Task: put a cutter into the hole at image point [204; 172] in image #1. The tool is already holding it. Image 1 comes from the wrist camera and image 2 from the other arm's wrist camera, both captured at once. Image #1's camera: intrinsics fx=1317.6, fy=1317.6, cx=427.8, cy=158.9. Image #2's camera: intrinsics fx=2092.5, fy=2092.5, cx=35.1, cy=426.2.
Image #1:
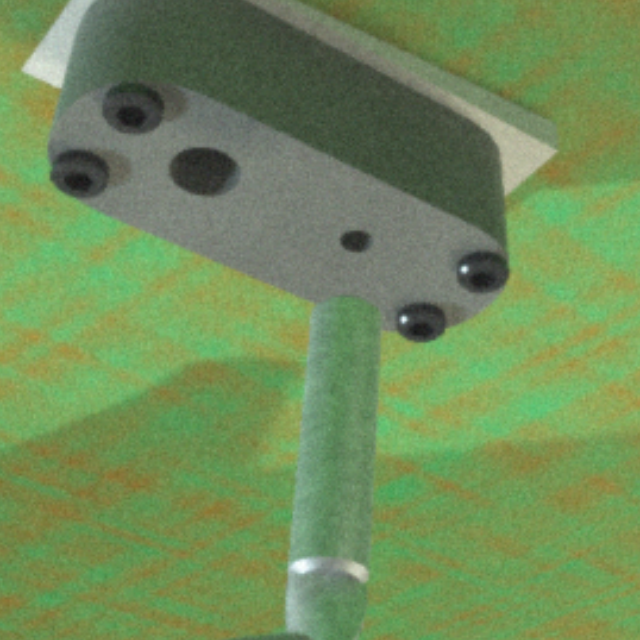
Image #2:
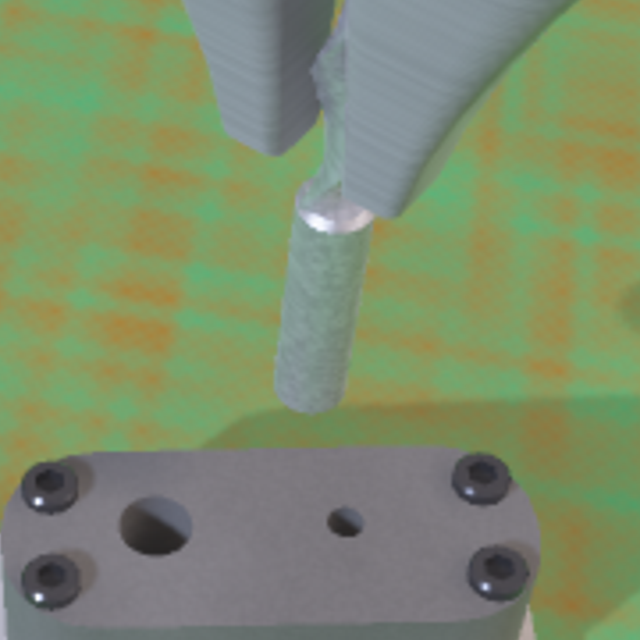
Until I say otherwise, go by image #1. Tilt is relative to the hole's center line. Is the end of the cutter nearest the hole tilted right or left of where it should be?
right
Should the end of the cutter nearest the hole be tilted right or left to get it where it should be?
left
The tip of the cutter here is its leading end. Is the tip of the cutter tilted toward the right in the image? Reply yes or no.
yes
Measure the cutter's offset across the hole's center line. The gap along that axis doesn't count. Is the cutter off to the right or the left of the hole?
It's off to the right.
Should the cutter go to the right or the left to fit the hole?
It should go to the left.
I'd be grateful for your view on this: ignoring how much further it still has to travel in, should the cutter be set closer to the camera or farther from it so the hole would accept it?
closer
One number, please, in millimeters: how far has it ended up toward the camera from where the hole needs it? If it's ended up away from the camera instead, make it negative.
-2.6 mm
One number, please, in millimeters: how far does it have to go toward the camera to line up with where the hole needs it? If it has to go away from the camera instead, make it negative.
+2.6 mm
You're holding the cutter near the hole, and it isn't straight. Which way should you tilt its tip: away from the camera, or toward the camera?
away
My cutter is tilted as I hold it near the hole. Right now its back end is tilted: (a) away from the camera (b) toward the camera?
a
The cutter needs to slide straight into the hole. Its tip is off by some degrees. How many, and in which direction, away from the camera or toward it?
3 degrees, toward the camera.
